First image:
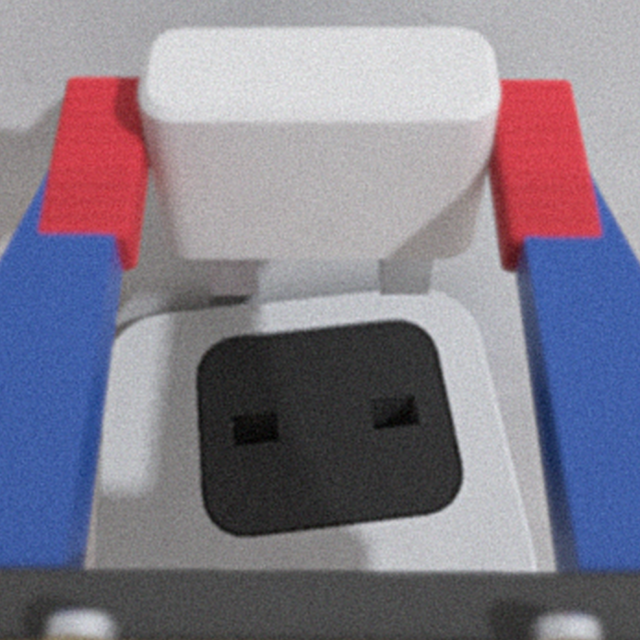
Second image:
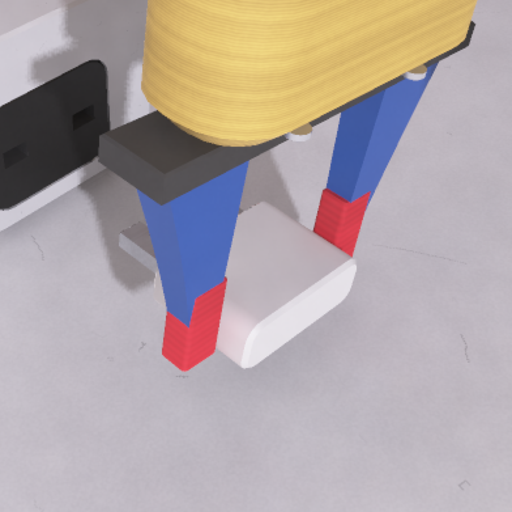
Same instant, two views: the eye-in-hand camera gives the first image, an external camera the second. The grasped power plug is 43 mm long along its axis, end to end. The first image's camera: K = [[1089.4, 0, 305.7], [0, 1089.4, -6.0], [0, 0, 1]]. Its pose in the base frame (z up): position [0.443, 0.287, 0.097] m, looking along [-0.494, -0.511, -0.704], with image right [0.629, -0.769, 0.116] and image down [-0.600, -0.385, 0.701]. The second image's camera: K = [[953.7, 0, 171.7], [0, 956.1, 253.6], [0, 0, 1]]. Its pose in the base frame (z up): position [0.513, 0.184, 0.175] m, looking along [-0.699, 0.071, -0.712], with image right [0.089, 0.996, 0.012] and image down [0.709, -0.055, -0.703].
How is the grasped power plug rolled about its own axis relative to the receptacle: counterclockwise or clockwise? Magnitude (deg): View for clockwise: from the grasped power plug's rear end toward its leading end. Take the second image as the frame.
7° clockwise
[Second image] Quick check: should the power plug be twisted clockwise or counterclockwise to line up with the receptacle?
counterclockwise
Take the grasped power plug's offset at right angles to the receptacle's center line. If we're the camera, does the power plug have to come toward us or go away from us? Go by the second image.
toward us
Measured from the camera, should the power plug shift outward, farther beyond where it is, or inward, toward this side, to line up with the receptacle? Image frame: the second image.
Inward
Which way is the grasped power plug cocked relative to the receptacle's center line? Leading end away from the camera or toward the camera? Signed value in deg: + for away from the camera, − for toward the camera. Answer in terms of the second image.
-1
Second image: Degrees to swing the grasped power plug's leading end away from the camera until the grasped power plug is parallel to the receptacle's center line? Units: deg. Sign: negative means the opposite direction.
1
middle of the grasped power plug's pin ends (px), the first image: (319, 283)
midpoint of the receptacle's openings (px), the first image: (325, 420)
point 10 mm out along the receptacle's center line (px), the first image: (326, 391)
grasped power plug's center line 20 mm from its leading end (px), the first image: (319, 194)
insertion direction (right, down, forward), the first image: [0.00, 0.71, 0.71]
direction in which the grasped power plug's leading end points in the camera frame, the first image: [0.01, 0.71, 0.70]
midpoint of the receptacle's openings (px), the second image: (50, 135)
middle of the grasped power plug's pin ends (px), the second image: (162, 213)
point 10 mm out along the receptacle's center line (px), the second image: (76, 154)
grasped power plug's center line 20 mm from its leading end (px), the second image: (225, 258)
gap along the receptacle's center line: 39 mm
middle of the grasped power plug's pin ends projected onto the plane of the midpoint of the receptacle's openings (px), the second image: (53, 137)
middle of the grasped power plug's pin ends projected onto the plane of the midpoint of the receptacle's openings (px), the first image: (318, 414)
